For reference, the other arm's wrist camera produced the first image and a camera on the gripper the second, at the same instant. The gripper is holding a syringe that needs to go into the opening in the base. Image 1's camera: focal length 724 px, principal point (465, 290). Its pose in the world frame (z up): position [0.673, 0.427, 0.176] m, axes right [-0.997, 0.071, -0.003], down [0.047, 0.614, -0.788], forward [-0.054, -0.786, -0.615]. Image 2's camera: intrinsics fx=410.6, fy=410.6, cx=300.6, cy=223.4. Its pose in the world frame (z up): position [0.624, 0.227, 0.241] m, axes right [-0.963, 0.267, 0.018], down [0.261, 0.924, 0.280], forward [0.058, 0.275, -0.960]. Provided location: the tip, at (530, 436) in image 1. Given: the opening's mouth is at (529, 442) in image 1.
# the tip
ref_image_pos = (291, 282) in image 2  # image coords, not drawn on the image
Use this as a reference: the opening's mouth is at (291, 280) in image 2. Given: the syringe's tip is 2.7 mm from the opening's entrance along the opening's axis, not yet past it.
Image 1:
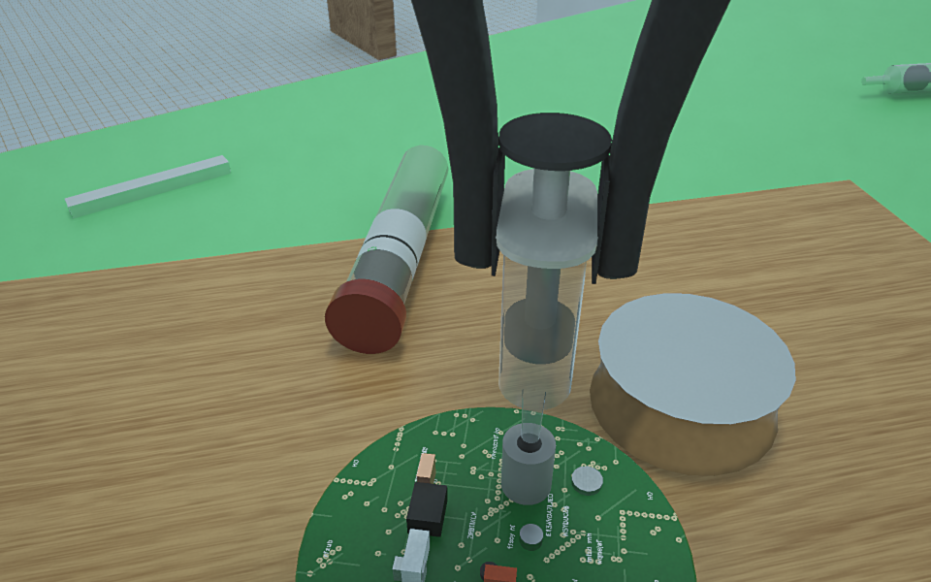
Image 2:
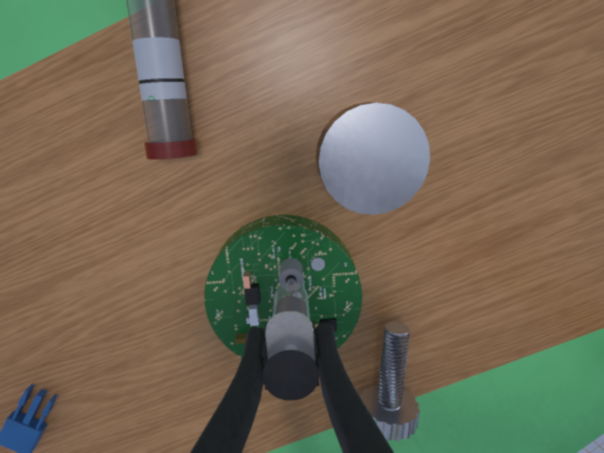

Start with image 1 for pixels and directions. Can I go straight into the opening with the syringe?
Yes. It's lined up and straight, so slide it straight in.
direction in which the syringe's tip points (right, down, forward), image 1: [0.00, 0.79, 0.62]
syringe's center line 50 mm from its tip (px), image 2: (291, 333)
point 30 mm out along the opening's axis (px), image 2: (290, 306)
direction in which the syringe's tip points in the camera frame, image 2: [-0.02, -0.28, 0.96]
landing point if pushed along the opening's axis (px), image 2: (291, 280)
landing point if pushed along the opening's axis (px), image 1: (529, 443)
